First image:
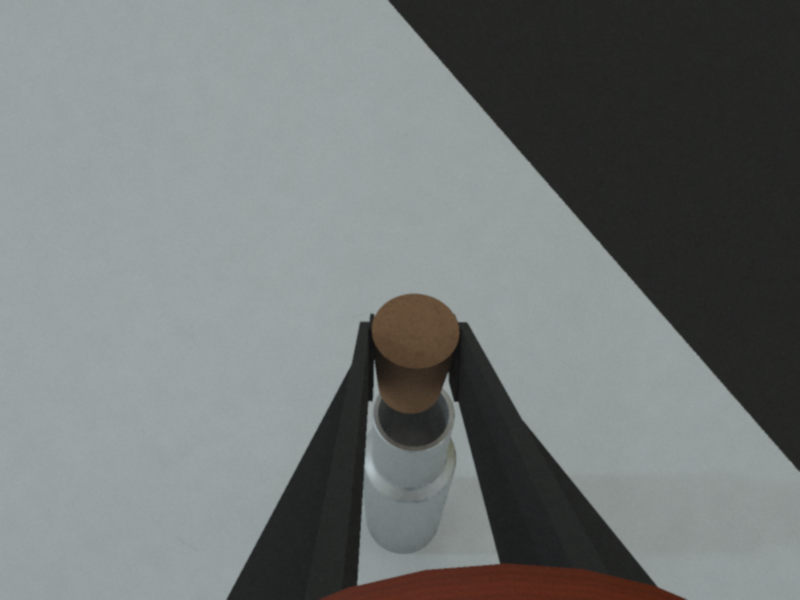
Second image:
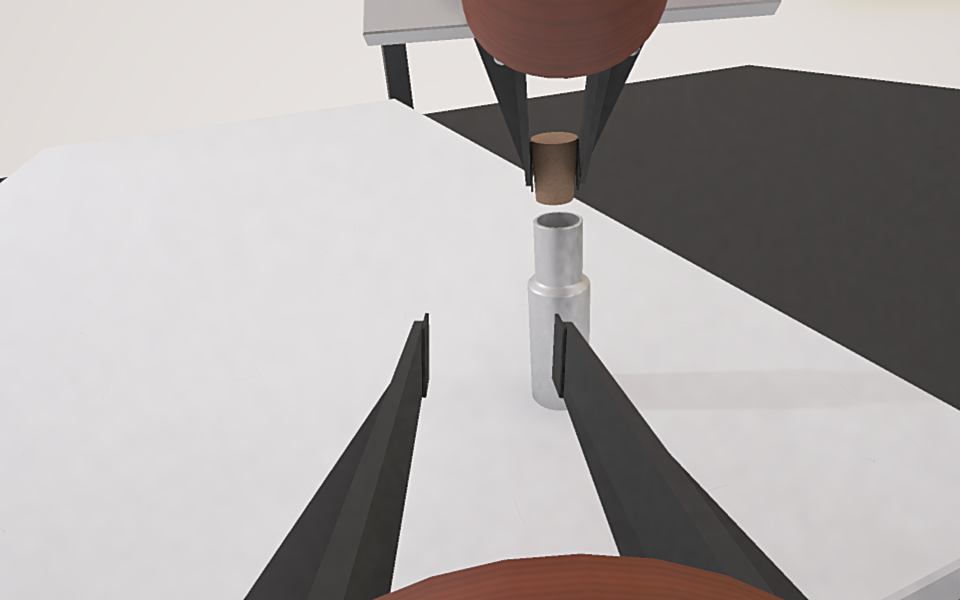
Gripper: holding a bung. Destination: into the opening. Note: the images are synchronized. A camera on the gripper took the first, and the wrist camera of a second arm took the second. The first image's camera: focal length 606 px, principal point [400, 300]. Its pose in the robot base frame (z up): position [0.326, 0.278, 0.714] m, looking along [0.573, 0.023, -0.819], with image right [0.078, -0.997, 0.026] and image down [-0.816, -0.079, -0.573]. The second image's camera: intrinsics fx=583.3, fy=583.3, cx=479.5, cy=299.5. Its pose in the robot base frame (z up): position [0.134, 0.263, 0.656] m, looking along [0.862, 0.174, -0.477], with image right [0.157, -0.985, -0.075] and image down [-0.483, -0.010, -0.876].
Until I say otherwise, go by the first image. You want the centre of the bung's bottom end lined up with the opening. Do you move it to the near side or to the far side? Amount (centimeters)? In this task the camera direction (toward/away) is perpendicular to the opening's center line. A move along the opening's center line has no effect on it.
near side, 0.4 cm
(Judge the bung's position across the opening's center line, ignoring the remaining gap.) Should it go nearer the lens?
Yes
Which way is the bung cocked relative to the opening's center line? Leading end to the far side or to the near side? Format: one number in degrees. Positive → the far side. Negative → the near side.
1
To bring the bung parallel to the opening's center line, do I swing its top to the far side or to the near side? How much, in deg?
far side, 1°
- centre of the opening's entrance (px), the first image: [413, 412]
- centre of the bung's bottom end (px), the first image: [409, 383]
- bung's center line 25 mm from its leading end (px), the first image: [414, 338]
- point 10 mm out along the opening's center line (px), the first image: [415, 397]
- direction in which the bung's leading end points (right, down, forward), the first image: [-0.03, 0.56, 0.83]
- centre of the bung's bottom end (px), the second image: [554, 198]
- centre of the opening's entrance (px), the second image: [558, 219]
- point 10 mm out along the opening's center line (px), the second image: [557, 199]
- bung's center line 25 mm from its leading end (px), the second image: [554, 146]
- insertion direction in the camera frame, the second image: [0.08, 0.88, 0.48]
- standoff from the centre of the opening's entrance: 0.9 cm
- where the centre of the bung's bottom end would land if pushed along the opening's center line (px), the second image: [554, 216]
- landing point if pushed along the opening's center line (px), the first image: [408, 397]
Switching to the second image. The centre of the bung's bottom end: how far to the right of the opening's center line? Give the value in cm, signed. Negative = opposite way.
-0.2
